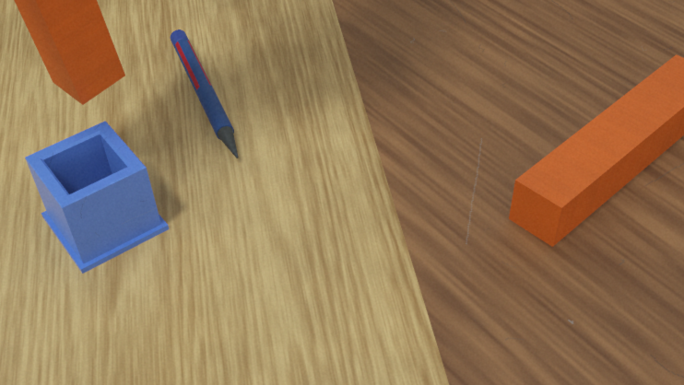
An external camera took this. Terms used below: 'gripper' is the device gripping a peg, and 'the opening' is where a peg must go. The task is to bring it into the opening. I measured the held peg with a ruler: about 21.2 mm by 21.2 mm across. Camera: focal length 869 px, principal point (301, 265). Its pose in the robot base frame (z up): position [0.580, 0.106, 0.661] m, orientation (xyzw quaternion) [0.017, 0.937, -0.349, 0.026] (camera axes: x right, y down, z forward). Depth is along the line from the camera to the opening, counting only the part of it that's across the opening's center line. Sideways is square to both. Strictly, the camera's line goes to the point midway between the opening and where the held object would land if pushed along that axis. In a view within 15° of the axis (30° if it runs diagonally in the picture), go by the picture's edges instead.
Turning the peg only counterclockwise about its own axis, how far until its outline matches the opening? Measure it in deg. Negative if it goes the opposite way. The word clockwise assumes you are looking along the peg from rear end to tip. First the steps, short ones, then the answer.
Across its tip, its midline runs from (67, 93) to (110, 64)
Matched to the opening, that would run from (65, 91) to (112, 66)
So it's rolled about 9° counterclockwise
Answer: -9

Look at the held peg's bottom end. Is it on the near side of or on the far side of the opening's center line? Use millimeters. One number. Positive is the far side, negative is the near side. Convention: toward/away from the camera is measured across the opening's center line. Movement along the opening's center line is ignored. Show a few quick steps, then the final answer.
Tip at (89, 79), opening at (84, 161)
Gap along the axis ≈ 11.4 mm
Pushed straight in, it lands at (95, 101)
Its miss has a component of 54.7 px to the far side
Scale that way ≈ 1.59 px/mm
Offset = 54.7 / 1.59 = 34.4 mm
Answer: 34.4

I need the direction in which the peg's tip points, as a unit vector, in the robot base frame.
[-0.08, -0.07, -0.99]

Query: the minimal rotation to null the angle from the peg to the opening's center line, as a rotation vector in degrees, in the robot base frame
[4, -4, 0]

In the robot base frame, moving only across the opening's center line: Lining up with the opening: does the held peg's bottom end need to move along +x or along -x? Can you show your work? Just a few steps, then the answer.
Move right ≈ -11.2 mm, along [-0.94, -0.33, 0.00]
Move to the far side ≈ -34.3 mm, along [0.33, -0.94, 0.00]
x: -11.2 × -0.94 + -34.3 × 0.33 = -0.8 mm
Answer: -x

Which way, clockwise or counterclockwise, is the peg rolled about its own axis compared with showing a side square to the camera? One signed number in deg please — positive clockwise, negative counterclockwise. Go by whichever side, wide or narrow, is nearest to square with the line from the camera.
-21

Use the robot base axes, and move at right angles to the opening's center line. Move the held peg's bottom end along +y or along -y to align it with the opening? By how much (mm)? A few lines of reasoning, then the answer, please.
Move right ≈ -11.2 mm, along [-0.94, -0.33, 0.00]
Move to the far side ≈ -34.3 mm, along [0.33, -0.94, 0.00]
y: -11.2 × -0.33 + -34.3 × -0.94 = 35.9 mm
Answer: 35.9 mm +y

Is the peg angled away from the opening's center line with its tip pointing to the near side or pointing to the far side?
far side

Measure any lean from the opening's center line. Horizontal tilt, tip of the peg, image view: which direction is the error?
Right

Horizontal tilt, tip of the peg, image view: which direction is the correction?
Left

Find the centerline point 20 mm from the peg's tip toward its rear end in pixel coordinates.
(71, 38)

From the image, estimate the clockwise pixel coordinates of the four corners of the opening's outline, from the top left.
(42, 158), (99, 132), (127, 165), (68, 193)

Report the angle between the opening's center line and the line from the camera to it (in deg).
50

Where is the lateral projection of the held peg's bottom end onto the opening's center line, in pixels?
(76, 138)

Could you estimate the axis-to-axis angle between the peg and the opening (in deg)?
6
